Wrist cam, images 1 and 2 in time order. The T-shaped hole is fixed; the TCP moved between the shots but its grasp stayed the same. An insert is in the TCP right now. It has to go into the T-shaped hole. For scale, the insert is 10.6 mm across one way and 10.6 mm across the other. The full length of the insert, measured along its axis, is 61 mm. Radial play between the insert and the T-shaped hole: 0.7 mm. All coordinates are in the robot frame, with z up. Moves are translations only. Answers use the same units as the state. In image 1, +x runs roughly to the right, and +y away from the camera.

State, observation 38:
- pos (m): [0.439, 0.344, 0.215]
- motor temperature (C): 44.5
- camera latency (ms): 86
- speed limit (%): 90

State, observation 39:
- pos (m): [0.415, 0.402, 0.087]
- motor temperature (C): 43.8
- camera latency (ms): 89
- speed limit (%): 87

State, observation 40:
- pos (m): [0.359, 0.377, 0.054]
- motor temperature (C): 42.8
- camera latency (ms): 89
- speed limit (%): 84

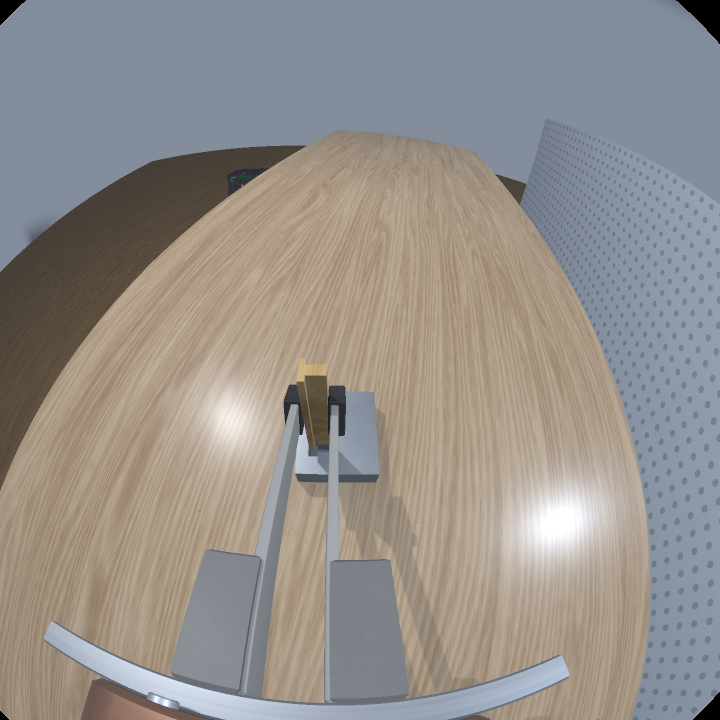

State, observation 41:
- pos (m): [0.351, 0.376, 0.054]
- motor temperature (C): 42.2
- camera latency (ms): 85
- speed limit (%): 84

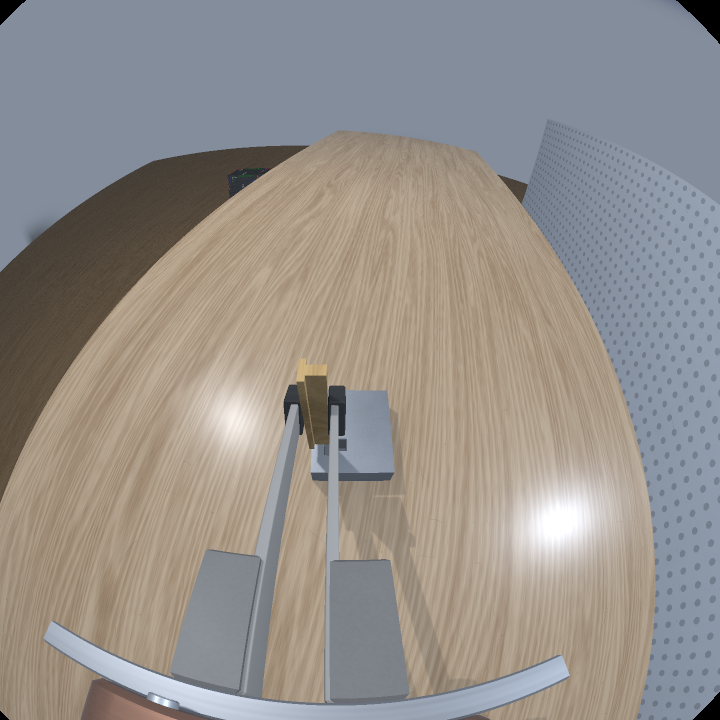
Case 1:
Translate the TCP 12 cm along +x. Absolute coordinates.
[0.471, 0.376, 0.054]
